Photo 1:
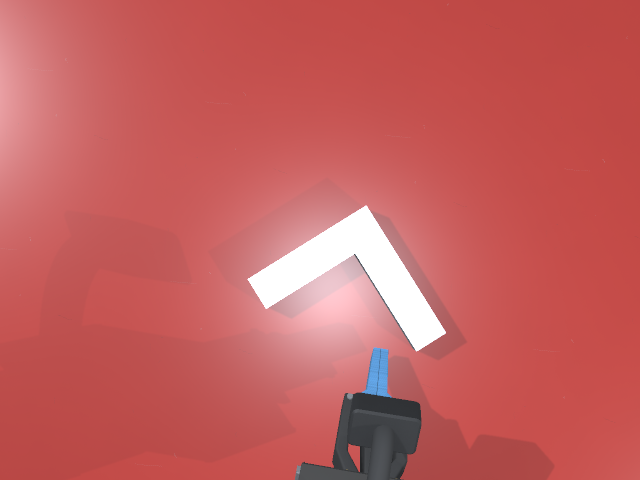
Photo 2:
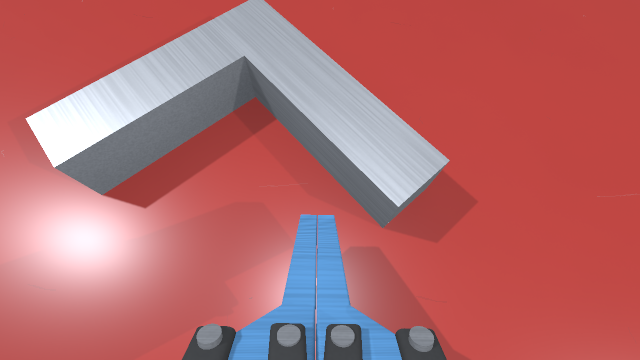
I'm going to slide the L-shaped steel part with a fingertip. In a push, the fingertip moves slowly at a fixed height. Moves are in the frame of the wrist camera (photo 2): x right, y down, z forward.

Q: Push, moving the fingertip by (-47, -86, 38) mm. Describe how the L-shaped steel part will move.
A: It slides along with almost no turn.

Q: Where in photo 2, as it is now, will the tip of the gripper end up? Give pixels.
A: (219, 41)

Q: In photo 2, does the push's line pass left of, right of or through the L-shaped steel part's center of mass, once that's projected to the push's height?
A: Through it
